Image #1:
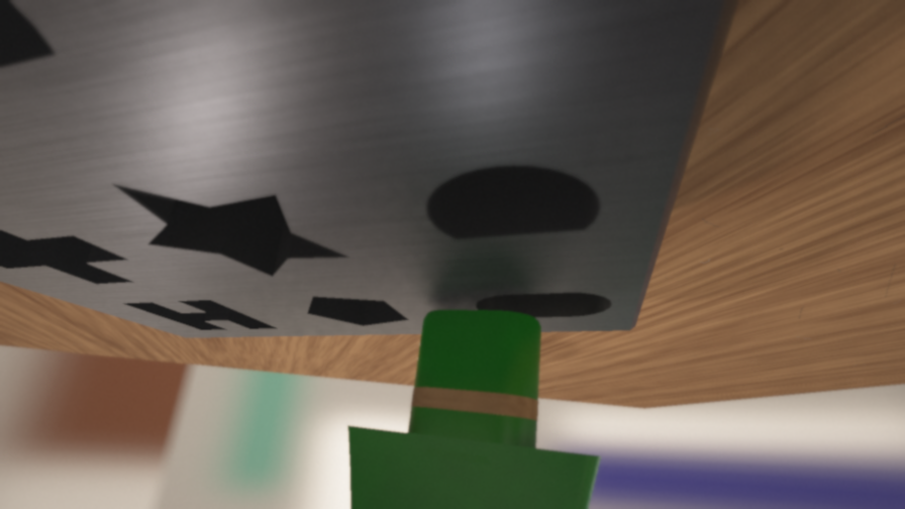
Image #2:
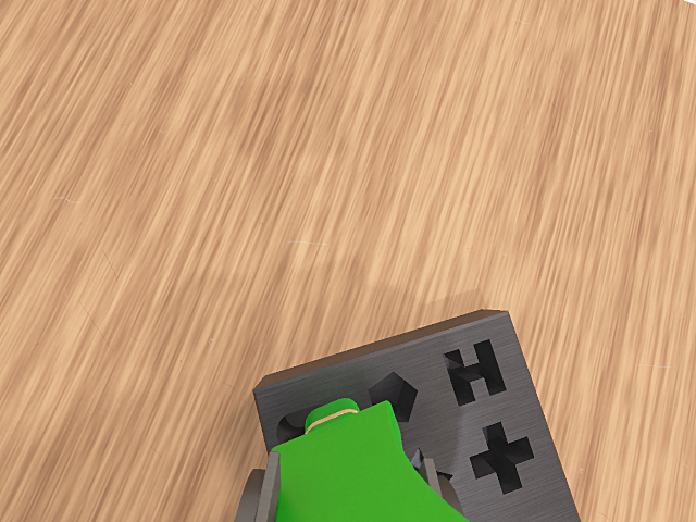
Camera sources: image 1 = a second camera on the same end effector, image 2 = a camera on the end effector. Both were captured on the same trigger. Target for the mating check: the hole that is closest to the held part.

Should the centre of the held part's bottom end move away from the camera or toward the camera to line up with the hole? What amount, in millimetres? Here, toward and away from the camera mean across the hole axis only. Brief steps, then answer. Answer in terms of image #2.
Image #2: leading end at (332, 418), hole at (306, 427)
Image #1: leading end at (481, 319), hole at (541, 306)
Let g be the gap along the axis, d the offset away from image #2's camera, and s the offset to the right in image #2
s ≈ 10.1 mm
In image #2 it looks -4.4 mm out along the axis: 0.38 g + 0.92 d - 0.09 s = -4.4
In image #1 it looks 2.3 mm out along the axis: 0.96 g - 0.28 d - 0.08 s = 2.3
Solving: g = 1.9 mm, d = -4.6 mm
=> Away, 4.6 mm
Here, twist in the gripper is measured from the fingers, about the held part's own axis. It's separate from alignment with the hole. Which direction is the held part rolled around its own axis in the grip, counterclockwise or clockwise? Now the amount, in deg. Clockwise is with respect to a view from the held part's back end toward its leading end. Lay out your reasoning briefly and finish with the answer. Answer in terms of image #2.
Across its leading end, its midline runs from (307, 429) to (357, 408)
Square in the fingers, that would run from (306, 418) to (358, 419)
So it's rolled about 23° counterclockwise
=> Counterclockwise, 23°
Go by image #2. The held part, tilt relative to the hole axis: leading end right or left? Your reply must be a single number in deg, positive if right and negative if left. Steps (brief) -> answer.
Leading end at (332, 418)
50 mm back along its center line: (349, 502)
If it were straight, that would be at (335, 510)
The difference has a component of 13.6 px right
At about 4.42 px/mm, that's 13.6 / 4.42 = 3.1 mm
Its back end leans asin(3.1 / 50) = 4° that way, so its leading end points left
=> -4
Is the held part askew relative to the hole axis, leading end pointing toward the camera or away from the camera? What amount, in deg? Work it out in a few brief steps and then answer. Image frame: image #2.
If it were straight, the held part would be seen about 21° from end-on
It's seen about 20° from end-on
Its back end leans 21 - 20 = 1° toward the camera, so its leading end points away from the camera
=> Away, 1°
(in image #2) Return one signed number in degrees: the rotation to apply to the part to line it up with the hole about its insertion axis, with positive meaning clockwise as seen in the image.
3
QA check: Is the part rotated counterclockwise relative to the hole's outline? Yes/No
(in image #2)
Yes
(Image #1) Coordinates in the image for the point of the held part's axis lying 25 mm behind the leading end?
(467, 467)
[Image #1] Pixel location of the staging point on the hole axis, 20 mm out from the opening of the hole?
(544, 425)
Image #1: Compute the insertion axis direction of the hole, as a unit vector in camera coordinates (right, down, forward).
[0.05, -0.92, 0.40]
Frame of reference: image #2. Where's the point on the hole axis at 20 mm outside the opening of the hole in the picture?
(301, 454)
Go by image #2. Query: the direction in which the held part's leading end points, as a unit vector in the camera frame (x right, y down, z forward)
[-0.13, 0.16, 0.98]
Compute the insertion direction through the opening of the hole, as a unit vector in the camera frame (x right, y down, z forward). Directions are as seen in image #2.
[-0.06, 0.13, 0.99]
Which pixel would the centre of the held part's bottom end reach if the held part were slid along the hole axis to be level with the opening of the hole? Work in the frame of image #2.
(332, 416)
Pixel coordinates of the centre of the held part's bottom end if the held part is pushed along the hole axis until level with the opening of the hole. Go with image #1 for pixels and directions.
(481, 309)
